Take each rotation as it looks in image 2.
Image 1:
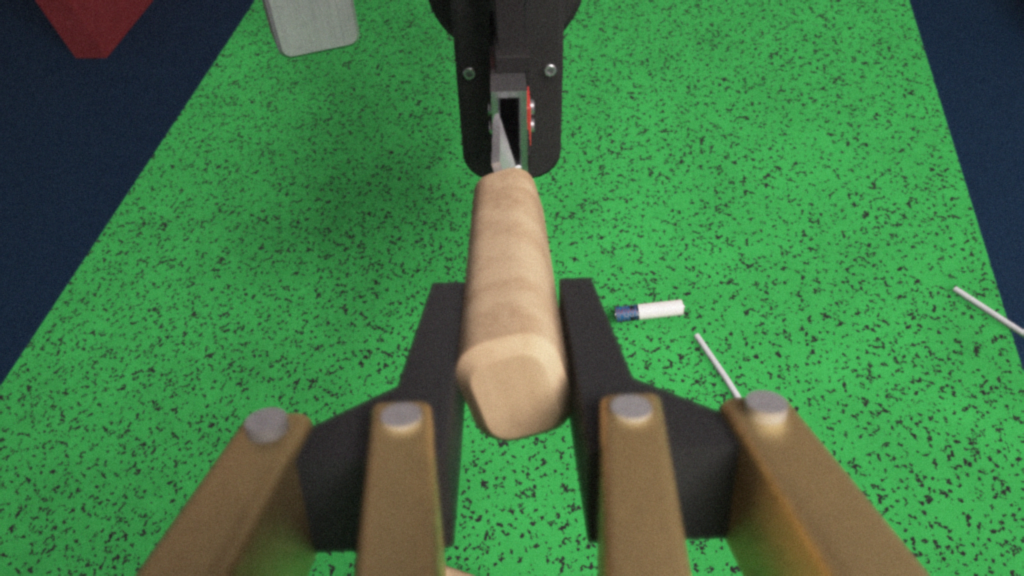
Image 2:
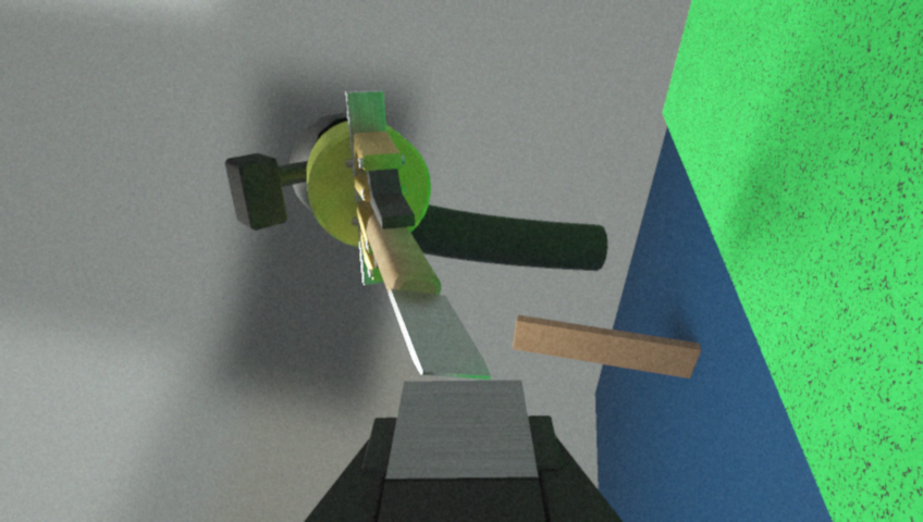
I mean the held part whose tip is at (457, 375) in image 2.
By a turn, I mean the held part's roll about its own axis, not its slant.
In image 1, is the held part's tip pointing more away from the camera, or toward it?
away
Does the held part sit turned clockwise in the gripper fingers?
yes
